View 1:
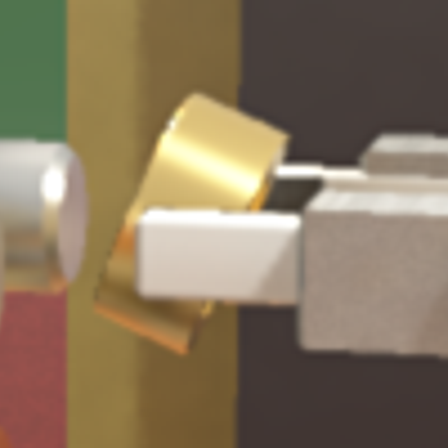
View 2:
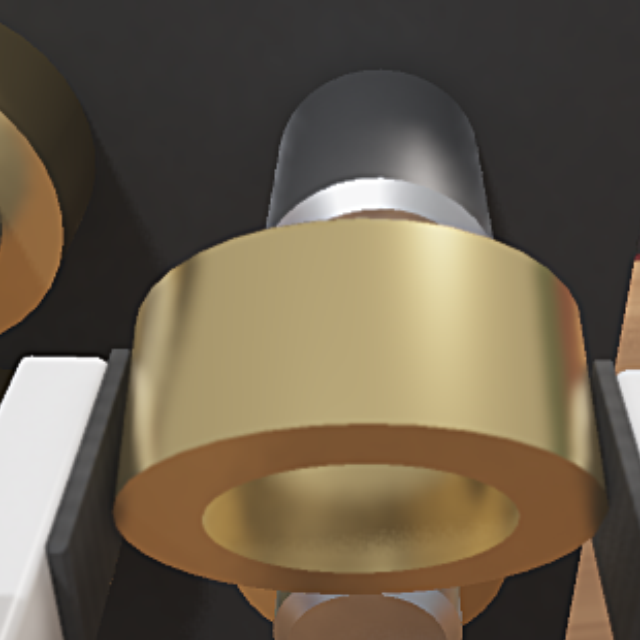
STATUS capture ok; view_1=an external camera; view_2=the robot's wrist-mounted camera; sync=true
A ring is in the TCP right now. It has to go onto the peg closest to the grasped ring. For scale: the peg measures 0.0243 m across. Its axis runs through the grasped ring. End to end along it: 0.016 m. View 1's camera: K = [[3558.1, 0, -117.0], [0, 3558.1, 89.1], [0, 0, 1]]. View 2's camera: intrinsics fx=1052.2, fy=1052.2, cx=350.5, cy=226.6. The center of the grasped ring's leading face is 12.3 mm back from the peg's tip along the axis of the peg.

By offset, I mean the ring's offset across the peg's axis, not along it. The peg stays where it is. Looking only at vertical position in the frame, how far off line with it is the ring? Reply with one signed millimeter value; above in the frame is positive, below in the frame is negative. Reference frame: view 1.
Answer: +3 mm
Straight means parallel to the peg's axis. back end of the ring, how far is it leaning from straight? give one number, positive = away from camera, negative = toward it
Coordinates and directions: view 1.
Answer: +6°
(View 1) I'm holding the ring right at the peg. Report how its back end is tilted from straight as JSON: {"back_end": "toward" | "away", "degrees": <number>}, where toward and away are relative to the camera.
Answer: {"back_end": "away", "degrees": 6}
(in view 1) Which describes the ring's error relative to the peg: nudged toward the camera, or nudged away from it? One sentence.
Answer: It's nudged toward the camera.
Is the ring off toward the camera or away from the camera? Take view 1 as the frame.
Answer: toward the camera
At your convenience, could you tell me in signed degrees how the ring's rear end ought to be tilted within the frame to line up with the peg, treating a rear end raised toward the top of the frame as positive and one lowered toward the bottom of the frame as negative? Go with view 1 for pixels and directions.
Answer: +23°
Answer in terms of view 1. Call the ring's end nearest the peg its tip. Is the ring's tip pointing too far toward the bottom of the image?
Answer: No
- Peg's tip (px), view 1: (72, 218)
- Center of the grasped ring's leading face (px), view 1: (144, 201)
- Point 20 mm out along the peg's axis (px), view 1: (194, 223)
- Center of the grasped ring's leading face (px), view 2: (358, 343)
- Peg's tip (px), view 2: (378, 295)
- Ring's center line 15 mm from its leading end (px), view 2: (360, 509)
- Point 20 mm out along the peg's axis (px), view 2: (378, 434)
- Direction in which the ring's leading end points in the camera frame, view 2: [-0.01, -0.82, 0.57]
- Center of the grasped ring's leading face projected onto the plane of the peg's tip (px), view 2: (360, 265)
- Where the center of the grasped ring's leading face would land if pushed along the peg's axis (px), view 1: (70, 198)
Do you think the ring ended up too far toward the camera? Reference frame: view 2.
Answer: Yes
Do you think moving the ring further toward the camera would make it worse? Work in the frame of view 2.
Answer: Yes
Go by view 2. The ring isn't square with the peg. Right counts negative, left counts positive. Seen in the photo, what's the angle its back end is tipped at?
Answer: -2°
